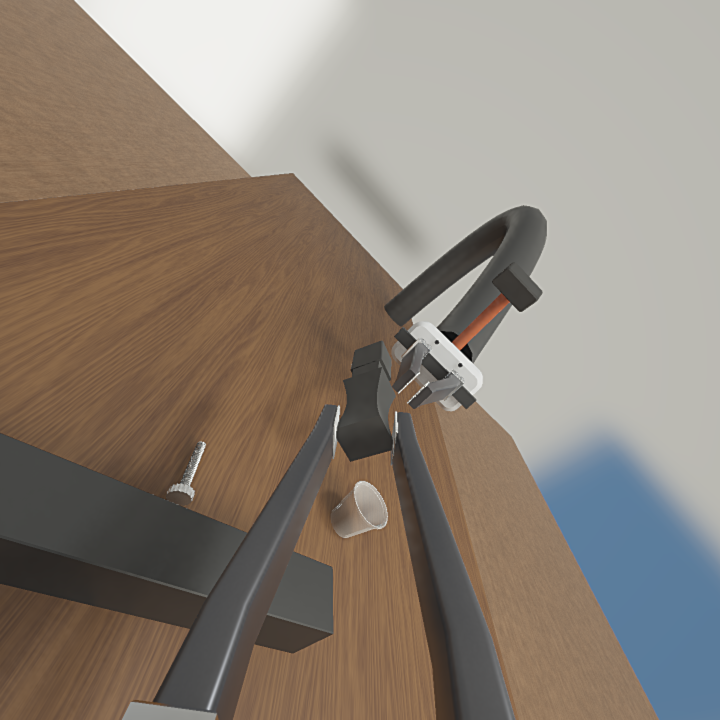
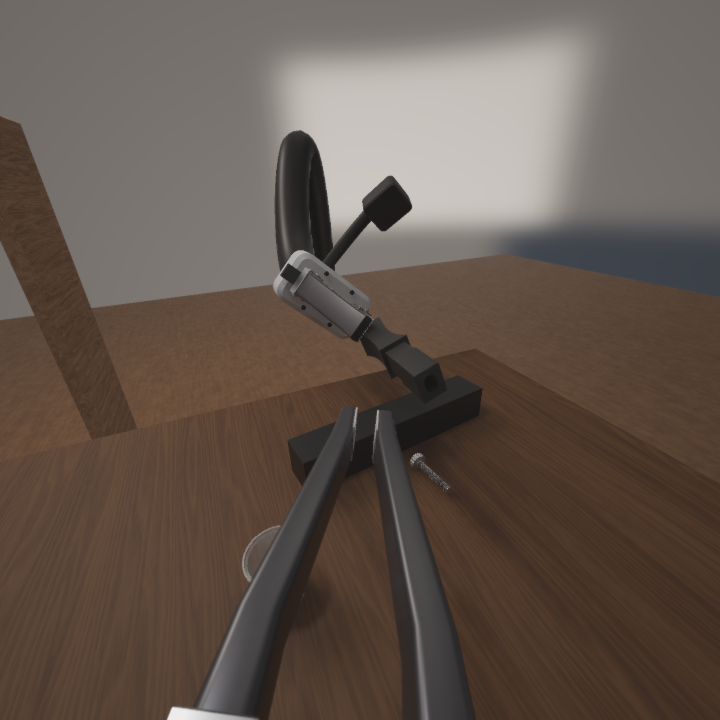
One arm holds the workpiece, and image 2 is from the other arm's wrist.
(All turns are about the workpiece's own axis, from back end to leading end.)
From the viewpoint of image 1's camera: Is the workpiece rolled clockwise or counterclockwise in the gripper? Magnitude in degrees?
28° counterclockwise
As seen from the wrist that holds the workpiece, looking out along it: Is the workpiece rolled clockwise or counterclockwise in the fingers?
Counterclockwise
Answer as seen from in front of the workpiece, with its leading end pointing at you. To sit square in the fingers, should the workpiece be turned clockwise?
No
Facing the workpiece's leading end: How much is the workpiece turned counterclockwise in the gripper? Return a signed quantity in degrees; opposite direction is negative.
-28
